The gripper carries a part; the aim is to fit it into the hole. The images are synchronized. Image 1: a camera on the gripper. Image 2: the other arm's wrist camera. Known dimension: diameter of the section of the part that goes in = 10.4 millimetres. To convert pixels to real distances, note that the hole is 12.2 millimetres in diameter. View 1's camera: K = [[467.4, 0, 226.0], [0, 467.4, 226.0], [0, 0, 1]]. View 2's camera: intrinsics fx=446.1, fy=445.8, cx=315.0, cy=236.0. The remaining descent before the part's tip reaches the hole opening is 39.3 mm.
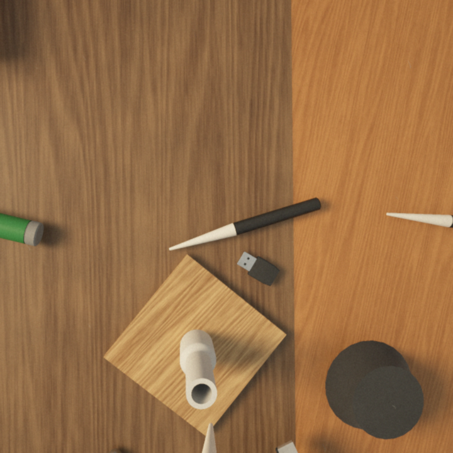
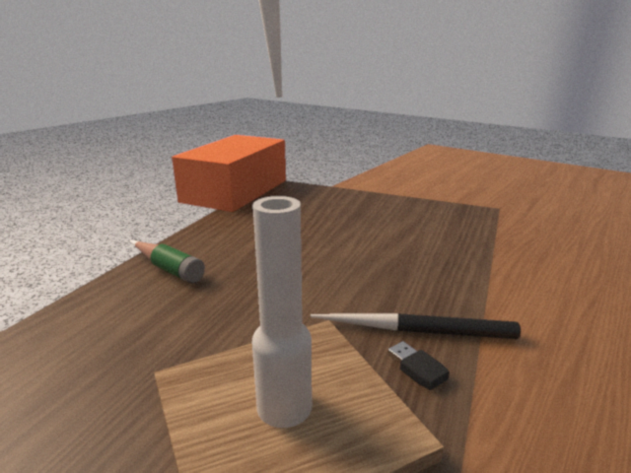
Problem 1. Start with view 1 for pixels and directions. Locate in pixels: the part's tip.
[210, 425]

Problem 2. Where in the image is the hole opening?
[201, 393]

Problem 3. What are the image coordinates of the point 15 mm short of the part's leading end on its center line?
[210, 439]

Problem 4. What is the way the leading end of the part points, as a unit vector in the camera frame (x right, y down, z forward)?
[-0.01, -0.02, 1.00]

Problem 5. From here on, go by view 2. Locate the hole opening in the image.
[276, 204]

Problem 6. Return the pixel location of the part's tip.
[279, 97]

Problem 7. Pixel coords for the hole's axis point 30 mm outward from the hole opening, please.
[273, 124]

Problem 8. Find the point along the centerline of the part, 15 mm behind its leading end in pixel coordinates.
[274, 49]

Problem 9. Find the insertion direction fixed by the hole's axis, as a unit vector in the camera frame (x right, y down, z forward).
[0.00, 0.91, 0.41]

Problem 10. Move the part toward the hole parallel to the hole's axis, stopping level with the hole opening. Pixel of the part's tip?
[282, 206]

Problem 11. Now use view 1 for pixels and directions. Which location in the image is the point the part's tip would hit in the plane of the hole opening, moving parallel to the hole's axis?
[206, 395]

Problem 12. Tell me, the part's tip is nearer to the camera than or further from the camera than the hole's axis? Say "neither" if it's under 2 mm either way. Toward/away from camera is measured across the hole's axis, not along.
neither

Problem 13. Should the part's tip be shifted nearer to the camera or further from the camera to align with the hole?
nearer

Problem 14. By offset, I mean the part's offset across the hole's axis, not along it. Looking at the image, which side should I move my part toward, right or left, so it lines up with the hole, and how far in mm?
Left, 3 mm

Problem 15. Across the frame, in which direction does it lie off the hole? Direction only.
right

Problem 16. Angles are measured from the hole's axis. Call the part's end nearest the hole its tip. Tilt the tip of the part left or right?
Left
